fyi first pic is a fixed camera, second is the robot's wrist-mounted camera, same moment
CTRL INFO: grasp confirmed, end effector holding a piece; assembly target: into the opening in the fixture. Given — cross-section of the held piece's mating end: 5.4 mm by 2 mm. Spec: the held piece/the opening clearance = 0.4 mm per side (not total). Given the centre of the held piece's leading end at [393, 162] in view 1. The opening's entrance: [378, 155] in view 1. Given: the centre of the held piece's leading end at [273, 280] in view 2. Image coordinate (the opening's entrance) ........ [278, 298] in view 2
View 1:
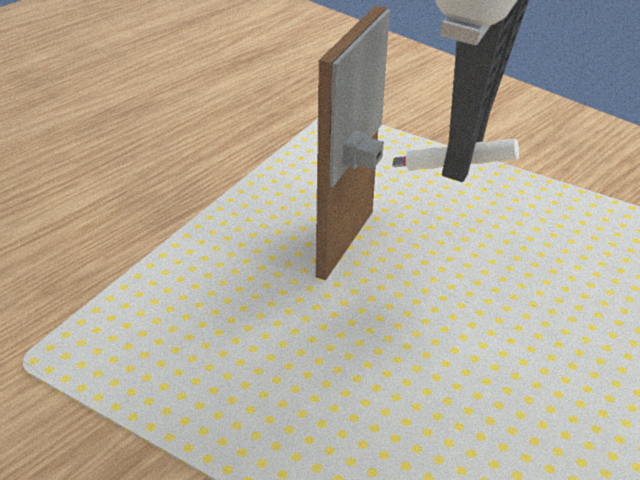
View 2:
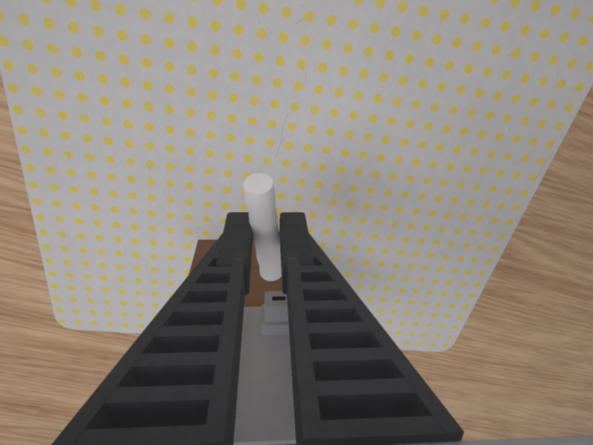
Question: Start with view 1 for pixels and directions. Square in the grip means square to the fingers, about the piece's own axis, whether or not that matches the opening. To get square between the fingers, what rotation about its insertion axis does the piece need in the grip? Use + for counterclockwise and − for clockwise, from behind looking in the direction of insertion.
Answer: -21°
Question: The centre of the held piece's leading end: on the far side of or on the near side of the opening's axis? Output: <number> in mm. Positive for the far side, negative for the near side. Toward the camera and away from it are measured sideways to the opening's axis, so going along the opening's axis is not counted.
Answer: 4.1
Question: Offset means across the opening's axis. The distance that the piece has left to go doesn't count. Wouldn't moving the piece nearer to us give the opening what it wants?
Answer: Yes
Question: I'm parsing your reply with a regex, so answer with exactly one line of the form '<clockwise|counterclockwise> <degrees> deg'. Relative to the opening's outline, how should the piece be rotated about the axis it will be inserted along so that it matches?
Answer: clockwise 20 deg
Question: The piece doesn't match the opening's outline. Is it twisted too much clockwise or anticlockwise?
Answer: anticlockwise
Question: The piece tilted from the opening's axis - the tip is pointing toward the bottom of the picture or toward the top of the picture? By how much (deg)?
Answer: down, 19°
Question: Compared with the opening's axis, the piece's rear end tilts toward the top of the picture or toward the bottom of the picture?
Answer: up
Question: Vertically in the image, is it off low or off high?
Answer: Low
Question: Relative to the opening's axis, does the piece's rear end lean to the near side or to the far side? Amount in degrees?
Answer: near side, 7°
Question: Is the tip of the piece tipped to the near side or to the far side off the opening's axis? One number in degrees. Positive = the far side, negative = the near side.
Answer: 7
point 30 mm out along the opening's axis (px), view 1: [435, 169]
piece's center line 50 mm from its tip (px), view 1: [491, 151]
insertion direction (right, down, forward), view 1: [-0.91, -0.27, 0.32]
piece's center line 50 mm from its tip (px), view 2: [261, 207]
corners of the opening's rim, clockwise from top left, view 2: [272, 296], [285, 296], [285, 300], [272, 300]
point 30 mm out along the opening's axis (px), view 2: [279, 243]
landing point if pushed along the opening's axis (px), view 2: [273, 292]
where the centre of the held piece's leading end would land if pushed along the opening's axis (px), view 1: [380, 159]
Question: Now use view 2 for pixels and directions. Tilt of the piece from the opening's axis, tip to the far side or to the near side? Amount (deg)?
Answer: far side, 20°
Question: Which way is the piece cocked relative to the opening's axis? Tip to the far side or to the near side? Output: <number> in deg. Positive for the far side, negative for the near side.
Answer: 20
